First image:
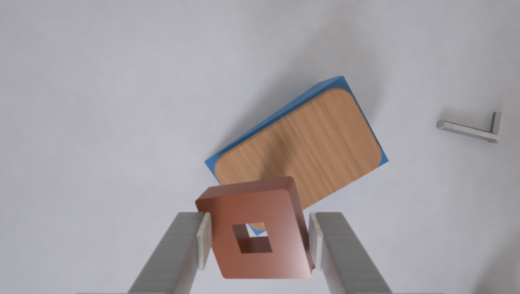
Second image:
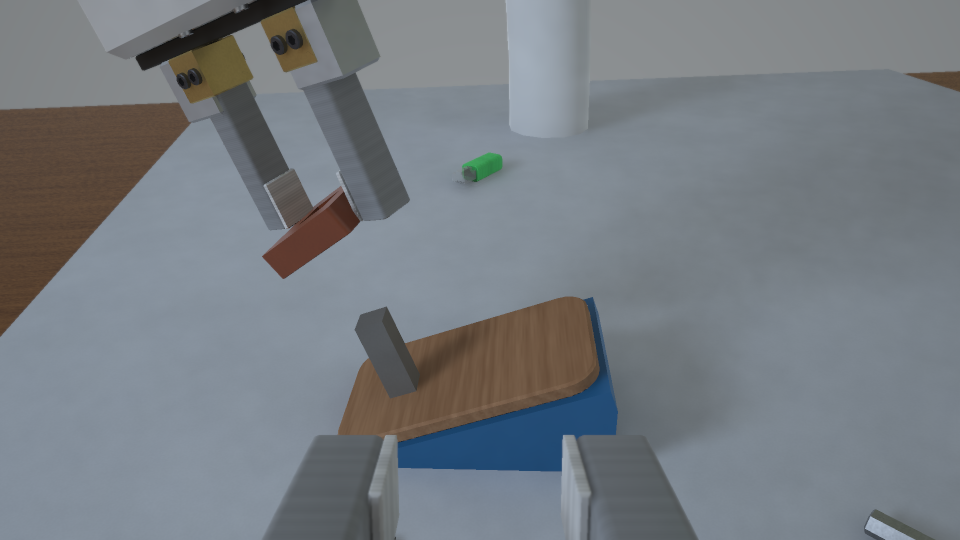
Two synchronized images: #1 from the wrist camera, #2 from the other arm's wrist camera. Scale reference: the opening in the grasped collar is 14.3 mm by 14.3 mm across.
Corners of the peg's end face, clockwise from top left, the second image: (360, 314), (386, 306), (381, 321), (354, 329)
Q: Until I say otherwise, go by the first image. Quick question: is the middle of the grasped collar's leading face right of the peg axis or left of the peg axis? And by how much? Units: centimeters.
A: 0.62 cm left
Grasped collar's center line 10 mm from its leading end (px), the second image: (322, 209)
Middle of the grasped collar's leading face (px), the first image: (260, 222)
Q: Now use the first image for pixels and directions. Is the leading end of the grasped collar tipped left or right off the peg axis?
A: Right
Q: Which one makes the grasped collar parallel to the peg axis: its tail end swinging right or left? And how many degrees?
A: 18° right
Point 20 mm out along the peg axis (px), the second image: (348, 274)
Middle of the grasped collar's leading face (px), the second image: (340, 230)
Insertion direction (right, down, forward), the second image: [0.35, 0.84, 0.41]
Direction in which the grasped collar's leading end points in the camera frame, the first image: [0.29, -0.33, 0.90]
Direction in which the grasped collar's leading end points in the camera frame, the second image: [0.62, 0.74, 0.27]
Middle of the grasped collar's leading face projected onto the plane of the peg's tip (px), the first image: (259, 193)
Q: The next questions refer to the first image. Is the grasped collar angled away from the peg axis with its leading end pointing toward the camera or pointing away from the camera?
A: Toward
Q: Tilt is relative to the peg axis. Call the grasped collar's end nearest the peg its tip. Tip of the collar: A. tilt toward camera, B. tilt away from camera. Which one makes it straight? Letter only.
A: B
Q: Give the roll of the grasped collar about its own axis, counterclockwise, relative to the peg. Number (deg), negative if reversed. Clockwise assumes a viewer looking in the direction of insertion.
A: -17
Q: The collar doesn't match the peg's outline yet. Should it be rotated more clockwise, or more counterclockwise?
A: It should be rotated more counterclockwise.
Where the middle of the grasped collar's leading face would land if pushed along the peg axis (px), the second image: (375, 301)
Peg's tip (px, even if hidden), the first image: (271, 210)
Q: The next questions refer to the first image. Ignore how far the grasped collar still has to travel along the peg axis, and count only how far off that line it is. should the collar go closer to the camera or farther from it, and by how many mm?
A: farther from the camera, 11.1 mm
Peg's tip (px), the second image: (370, 317)
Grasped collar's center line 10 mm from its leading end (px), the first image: (253, 236)
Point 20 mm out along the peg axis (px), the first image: (273, 228)
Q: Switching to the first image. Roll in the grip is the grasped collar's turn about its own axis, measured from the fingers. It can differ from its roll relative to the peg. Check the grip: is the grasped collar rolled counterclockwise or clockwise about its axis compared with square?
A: Counterclockwise
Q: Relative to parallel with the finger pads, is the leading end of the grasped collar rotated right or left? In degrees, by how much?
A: 17° right
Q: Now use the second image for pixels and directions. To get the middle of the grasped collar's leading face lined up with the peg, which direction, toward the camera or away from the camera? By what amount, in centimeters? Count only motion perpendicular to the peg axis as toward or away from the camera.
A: 1.19 cm toward
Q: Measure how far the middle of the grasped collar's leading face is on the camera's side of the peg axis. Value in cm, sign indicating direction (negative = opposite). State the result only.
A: -1.19
